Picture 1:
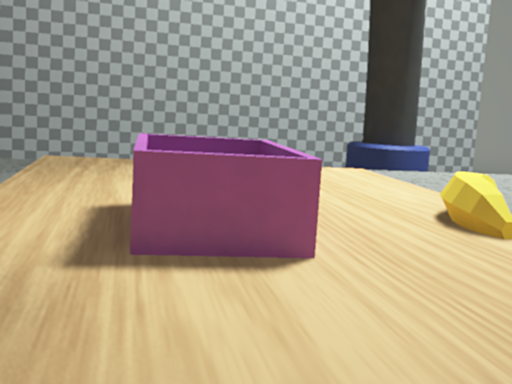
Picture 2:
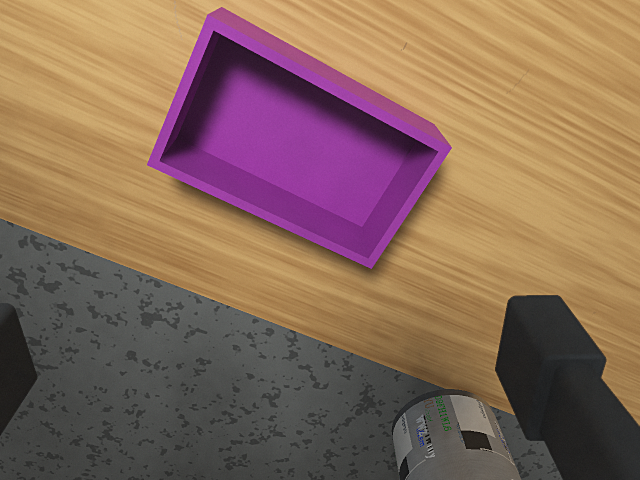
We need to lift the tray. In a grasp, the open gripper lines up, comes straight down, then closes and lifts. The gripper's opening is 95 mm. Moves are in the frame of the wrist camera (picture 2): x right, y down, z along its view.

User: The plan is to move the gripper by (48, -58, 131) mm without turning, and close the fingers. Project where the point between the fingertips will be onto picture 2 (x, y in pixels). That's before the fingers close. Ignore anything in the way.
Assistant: (402, 154)

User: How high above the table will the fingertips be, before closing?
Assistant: 17 mm

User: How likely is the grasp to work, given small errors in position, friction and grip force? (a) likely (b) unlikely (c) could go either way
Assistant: a
